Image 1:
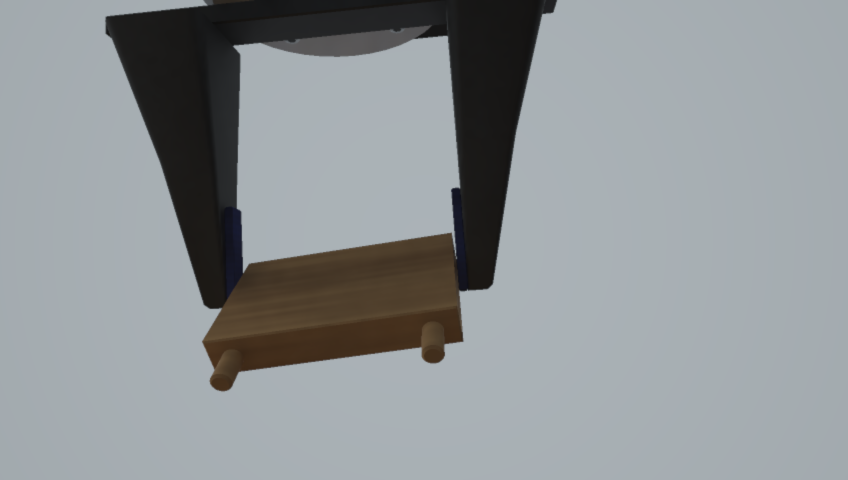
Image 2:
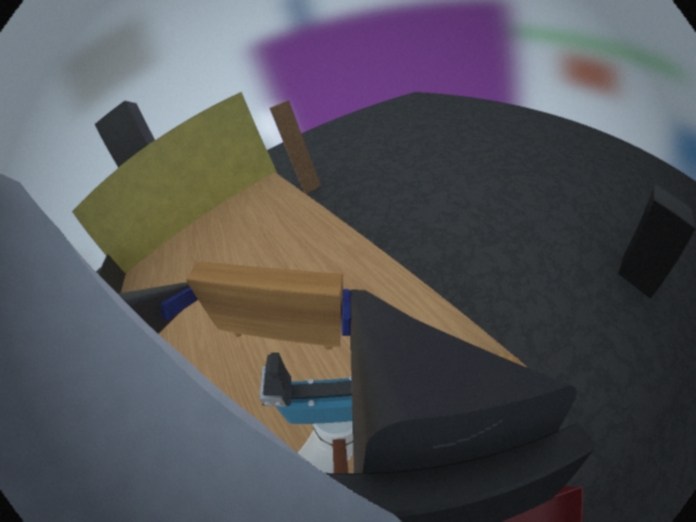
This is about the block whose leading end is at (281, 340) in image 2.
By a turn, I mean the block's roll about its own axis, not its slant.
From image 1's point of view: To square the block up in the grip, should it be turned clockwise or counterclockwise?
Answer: clockwise

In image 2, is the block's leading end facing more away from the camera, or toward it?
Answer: away

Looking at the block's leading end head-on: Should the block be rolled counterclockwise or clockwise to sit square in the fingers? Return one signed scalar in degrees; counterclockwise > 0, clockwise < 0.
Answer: -4
